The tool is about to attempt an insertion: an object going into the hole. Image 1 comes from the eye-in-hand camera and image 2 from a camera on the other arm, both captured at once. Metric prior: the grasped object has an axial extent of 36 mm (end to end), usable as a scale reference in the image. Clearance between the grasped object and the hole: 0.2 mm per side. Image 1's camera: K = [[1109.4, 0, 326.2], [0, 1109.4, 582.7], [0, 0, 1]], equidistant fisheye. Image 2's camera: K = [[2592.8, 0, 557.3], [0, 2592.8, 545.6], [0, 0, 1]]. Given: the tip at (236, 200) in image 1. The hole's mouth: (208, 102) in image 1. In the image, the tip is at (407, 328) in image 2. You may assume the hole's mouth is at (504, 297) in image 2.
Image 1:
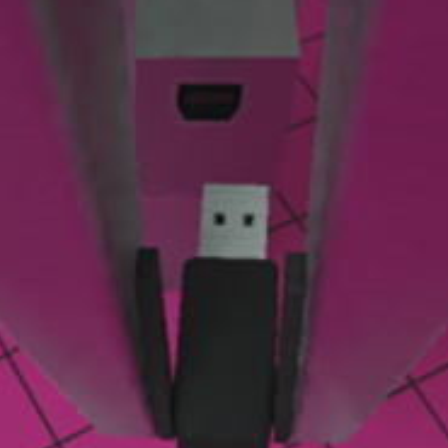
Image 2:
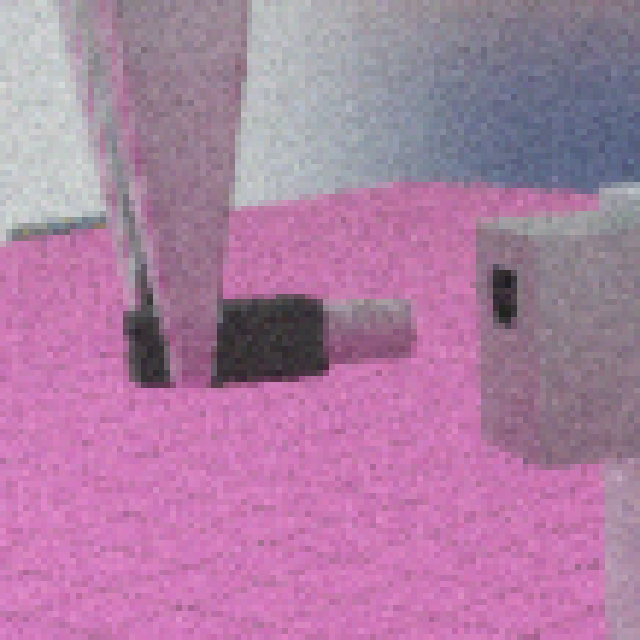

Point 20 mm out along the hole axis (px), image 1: (215, 223)
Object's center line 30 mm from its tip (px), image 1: (224, 409)
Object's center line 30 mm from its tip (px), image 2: (177, 345)
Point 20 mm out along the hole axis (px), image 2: (361, 310)
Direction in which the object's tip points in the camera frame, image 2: [0.95, -0.10, 0.29]
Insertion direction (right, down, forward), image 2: [0.91, -0.12, 0.39]
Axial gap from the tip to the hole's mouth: 14.8 mm
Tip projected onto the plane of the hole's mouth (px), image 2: (513, 318)
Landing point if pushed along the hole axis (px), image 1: (230, 113)

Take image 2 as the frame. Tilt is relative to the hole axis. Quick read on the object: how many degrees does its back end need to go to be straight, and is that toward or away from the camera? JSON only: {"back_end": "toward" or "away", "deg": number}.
{"back_end": "toward", "deg": 5.9}

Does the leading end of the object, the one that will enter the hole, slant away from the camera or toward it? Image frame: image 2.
toward

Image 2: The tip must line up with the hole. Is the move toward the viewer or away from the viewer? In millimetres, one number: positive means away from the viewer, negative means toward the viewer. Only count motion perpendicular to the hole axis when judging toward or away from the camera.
2.6

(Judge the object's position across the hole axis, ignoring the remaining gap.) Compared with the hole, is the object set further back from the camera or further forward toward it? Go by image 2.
Further forward

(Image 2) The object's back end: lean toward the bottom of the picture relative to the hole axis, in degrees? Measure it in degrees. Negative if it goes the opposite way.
-1.2

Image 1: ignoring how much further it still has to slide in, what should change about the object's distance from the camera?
make it closer
